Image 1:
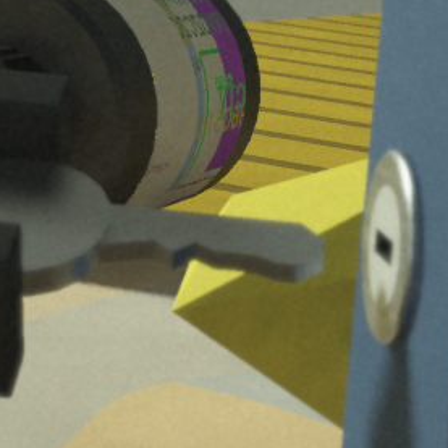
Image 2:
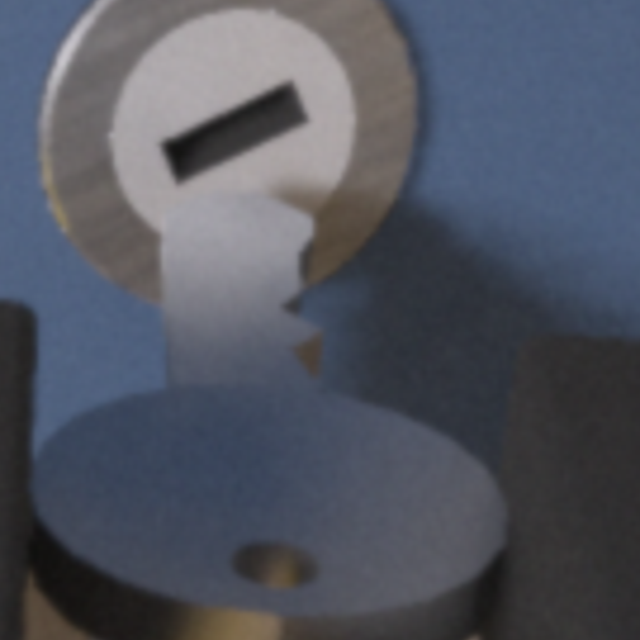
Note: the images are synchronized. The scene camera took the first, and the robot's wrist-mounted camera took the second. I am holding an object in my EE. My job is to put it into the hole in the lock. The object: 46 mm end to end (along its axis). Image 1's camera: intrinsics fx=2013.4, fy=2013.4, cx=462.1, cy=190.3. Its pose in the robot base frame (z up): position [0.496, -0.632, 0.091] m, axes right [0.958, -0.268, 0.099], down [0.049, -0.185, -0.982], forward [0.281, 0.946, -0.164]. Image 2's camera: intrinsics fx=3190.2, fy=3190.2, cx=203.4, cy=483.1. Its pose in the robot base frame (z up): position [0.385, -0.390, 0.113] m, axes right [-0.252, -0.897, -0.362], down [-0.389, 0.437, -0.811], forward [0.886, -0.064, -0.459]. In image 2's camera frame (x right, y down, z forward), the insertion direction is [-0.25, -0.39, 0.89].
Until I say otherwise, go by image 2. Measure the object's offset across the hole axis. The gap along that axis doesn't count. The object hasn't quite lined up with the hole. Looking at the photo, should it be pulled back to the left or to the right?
It should be pulled back to the right.
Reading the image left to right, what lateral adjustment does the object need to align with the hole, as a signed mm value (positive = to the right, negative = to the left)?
+1.6 mm
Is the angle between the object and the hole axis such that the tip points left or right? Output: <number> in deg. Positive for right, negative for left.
13
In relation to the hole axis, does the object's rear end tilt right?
no
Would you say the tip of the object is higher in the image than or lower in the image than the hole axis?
lower
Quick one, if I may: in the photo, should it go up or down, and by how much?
Up, 2.6 mm
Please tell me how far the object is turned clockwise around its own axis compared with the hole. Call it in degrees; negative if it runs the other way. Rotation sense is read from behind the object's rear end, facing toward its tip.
26
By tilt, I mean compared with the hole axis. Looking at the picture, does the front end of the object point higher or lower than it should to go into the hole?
higher
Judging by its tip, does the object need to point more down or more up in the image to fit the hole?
down
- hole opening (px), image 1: (384,247)
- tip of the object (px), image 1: (323,255)
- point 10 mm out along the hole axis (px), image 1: (298,243)
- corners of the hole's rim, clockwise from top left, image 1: (376,227), (394,242), (391,267), (374,251)
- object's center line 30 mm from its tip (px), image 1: (62,230)
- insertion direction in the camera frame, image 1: [0.96, 0.05, 0.28]
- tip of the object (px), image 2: (237,213)
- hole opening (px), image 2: (234,132)
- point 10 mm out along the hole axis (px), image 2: (282,186)
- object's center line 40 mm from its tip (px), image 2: (269,577)
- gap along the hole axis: 6.4 mm
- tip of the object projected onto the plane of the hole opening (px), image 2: (207,178)
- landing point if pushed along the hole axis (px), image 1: (377,258)
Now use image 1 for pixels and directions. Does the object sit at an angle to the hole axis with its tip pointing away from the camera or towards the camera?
towards
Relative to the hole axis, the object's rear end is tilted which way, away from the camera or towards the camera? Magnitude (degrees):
away, 14°
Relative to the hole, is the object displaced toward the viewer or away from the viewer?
Away from the viewer
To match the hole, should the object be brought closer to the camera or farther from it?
Closer
